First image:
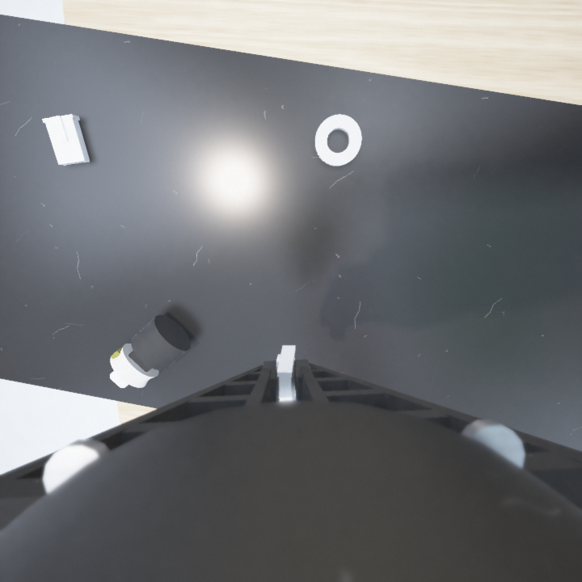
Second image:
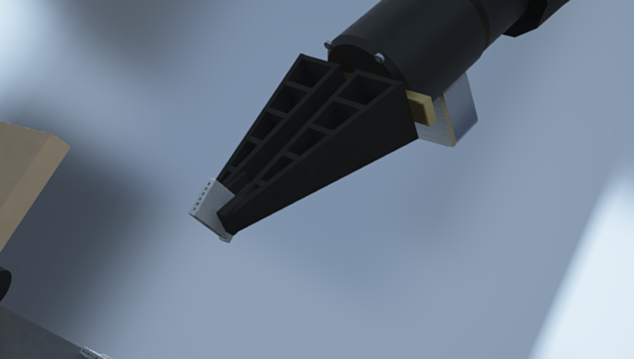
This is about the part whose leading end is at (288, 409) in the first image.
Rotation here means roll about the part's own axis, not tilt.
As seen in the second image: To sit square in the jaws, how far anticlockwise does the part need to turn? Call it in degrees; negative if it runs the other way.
-7
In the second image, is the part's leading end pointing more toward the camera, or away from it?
Toward
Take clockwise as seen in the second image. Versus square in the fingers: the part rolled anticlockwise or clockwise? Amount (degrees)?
7° anticlockwise
